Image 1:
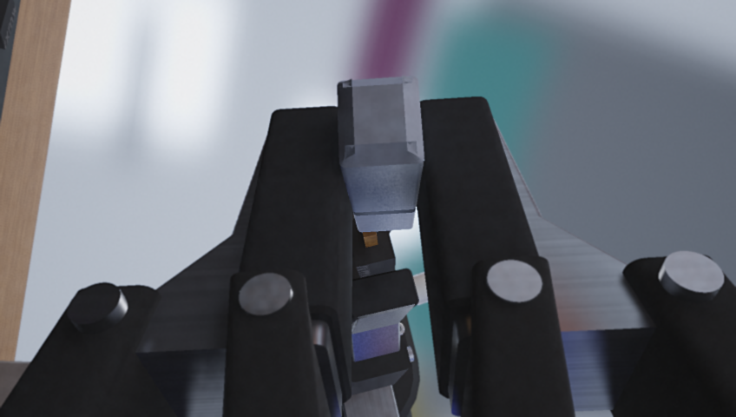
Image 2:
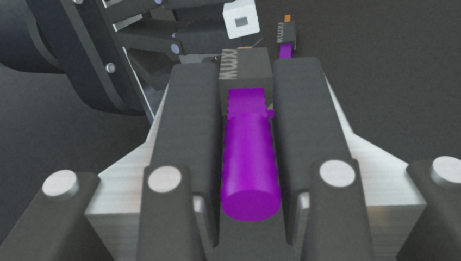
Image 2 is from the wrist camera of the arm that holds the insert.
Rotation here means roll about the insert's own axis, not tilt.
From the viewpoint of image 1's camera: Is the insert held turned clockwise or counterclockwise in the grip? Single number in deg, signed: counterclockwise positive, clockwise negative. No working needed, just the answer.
0
